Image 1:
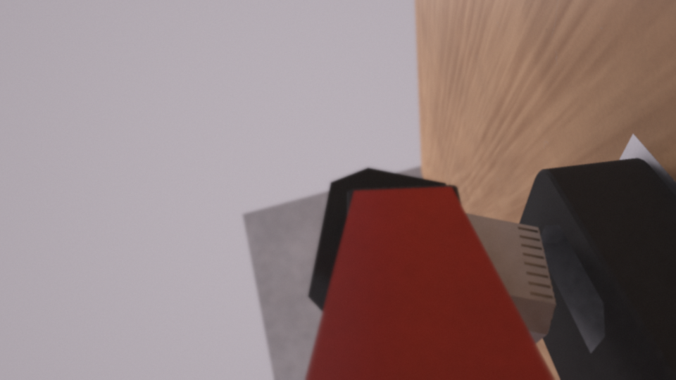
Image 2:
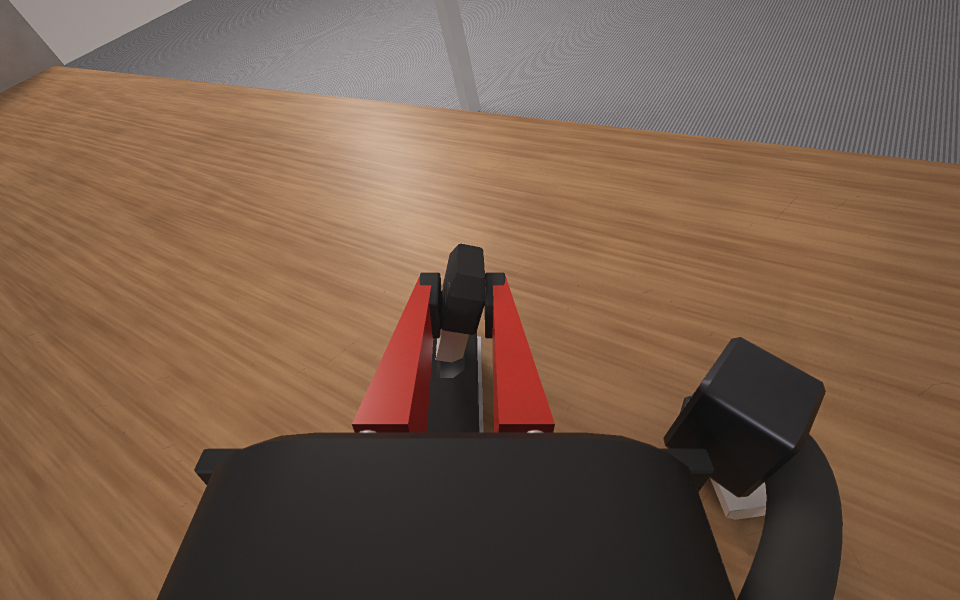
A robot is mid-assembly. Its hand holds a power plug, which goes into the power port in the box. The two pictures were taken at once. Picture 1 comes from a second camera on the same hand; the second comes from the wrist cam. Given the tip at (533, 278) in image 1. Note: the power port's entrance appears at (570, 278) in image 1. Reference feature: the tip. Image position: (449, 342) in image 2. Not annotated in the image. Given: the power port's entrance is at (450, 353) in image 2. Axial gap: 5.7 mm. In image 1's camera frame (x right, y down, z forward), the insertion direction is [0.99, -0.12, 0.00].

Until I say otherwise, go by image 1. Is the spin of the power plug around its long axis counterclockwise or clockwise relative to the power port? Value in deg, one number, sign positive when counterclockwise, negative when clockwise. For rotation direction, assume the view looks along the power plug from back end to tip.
-1

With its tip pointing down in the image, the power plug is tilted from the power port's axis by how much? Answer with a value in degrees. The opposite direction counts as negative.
+17

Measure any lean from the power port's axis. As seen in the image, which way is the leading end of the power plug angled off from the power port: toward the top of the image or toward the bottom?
bottom

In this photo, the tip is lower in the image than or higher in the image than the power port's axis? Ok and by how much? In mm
1 mm higher

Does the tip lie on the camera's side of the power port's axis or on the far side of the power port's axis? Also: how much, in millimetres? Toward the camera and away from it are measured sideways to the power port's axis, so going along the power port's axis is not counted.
1 mm to the far side

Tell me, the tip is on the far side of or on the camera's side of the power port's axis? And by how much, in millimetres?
1 mm to the far side

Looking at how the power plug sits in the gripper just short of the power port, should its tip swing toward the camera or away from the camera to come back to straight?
Its tip should swing 6° toward the camera.

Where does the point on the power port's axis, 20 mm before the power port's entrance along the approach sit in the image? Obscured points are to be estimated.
(450, 292)

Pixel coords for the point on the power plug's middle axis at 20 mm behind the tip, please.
(417, 255)

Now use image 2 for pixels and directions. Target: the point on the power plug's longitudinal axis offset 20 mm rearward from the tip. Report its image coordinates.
(460, 300)

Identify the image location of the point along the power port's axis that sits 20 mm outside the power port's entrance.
(448, 320)

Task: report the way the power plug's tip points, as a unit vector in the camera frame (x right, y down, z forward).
[-0.22, 0.79, 0.58]

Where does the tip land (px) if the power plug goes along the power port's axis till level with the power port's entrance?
(450, 351)

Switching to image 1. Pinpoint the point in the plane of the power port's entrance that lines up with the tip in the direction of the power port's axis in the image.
(567, 274)
